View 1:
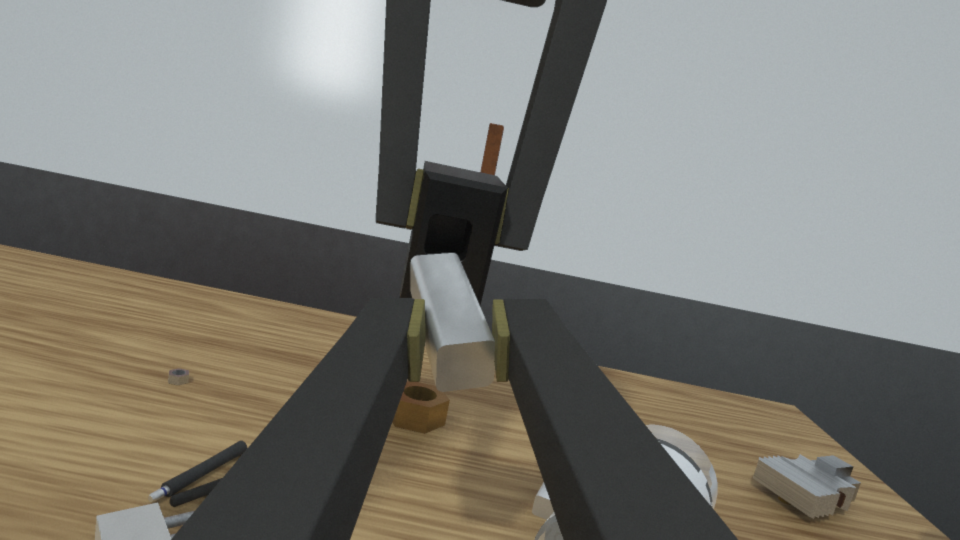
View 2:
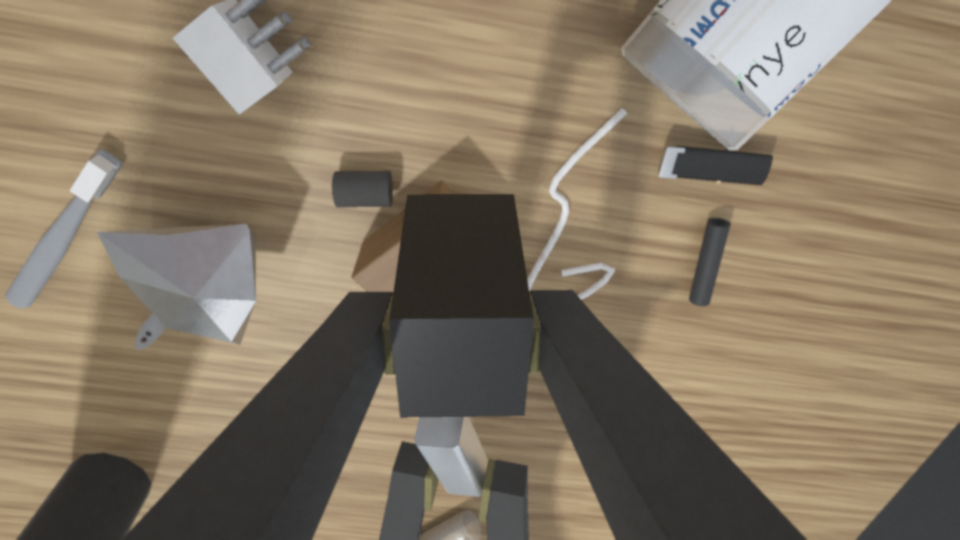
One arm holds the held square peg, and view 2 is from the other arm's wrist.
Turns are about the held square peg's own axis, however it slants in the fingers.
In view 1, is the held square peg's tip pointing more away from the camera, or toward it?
away
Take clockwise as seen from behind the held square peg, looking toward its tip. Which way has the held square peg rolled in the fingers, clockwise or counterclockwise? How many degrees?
2° clockwise
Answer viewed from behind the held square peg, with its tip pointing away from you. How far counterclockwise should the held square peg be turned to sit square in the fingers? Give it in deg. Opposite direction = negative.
2
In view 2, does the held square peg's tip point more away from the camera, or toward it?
toward
